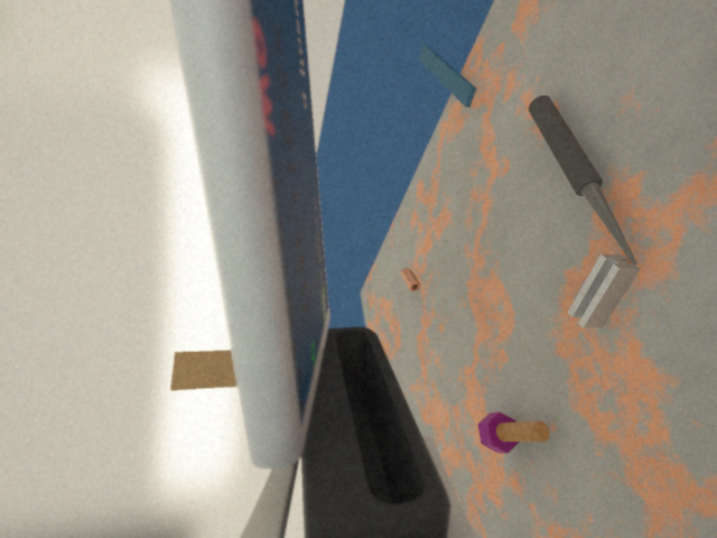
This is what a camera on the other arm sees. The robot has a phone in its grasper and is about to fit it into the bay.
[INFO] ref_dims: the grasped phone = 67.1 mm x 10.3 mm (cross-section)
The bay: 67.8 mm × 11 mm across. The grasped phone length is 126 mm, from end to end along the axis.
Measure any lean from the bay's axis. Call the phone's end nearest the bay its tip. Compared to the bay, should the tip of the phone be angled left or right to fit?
Left.
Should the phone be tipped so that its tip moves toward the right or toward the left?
Its tip should move toward the left.
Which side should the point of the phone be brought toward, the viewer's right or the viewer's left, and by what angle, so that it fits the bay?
The viewer's left, 4°
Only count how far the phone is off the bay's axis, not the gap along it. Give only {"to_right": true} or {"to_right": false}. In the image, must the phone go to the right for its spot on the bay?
{"to_right": true}
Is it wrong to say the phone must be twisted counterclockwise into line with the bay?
No
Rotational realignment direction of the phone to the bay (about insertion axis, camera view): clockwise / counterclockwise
counterclockwise
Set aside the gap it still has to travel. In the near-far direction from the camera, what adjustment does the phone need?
Move it nearer the camera.
